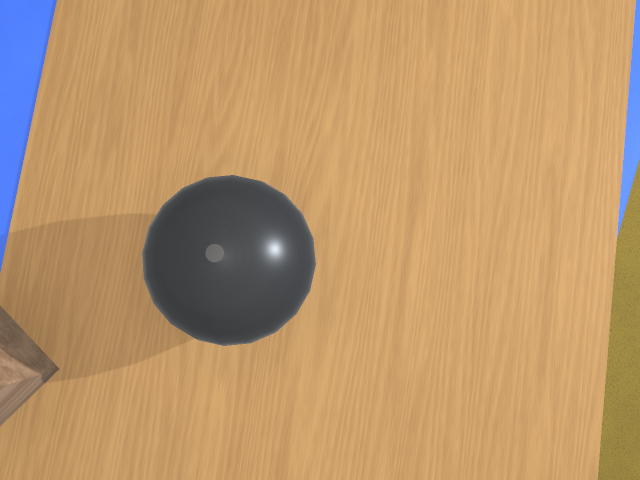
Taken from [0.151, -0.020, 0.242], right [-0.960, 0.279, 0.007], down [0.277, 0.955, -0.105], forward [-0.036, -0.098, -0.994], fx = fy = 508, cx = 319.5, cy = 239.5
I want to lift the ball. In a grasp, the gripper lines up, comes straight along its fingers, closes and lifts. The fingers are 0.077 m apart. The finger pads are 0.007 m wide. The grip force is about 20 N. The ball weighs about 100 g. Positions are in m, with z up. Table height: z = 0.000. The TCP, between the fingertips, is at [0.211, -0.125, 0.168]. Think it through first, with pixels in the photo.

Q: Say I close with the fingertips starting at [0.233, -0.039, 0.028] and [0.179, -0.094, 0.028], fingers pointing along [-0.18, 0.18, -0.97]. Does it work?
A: Open fingertips: [114, 304] and [206, 146]
Their height above the table: 0.028 m
Way in: clear.
The fingers overlap it by 0.010 m from their tips.
They only catch its edge, so the first finger pushes it aside.
Answer: No
